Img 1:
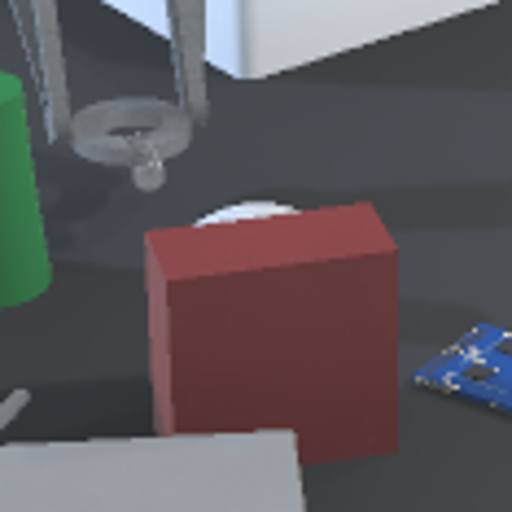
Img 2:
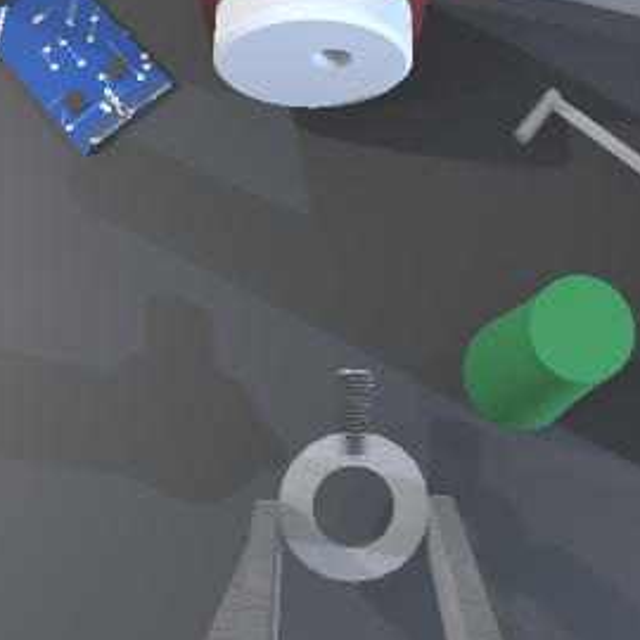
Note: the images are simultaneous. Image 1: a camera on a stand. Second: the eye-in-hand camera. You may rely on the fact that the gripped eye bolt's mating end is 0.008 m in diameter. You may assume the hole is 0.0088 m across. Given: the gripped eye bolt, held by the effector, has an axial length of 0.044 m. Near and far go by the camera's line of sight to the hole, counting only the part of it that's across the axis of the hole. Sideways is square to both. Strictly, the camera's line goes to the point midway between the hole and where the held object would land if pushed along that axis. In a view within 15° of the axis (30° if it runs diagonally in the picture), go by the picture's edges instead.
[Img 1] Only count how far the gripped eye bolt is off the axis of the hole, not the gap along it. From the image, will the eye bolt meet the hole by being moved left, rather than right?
No
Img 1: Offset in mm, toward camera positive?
-6.1 mm
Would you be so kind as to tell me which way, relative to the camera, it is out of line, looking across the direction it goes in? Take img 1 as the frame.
Away from the camera
